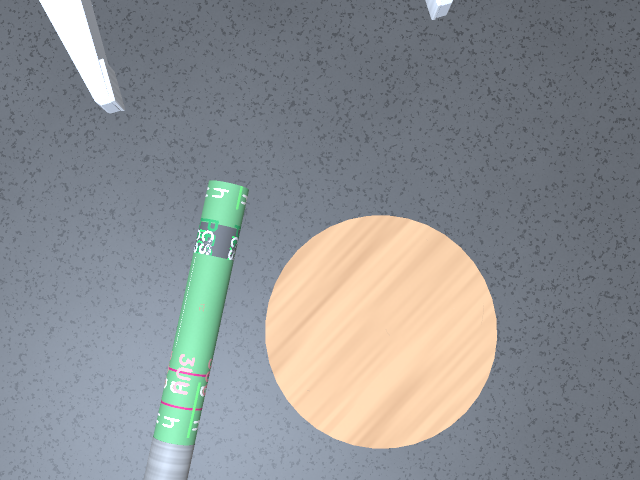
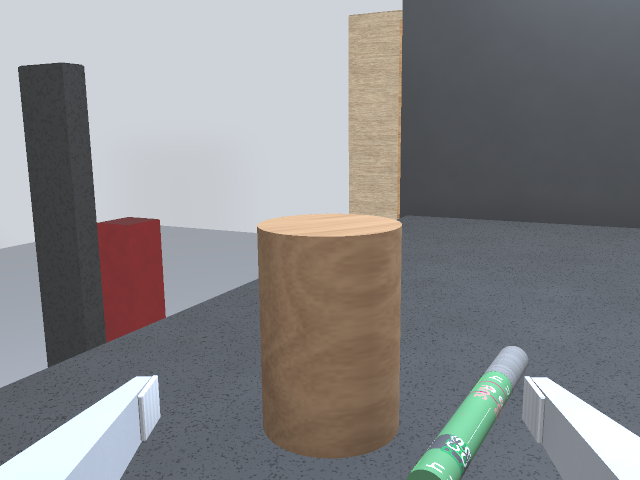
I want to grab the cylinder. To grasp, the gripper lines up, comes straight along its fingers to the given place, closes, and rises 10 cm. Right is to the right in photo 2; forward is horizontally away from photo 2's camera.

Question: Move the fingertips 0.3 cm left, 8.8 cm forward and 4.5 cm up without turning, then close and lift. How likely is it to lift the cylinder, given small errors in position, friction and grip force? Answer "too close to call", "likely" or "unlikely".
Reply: too close to call

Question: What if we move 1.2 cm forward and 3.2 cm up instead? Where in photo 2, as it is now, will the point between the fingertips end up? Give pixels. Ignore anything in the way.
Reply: (337, 282)

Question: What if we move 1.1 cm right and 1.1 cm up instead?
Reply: (374, 360)
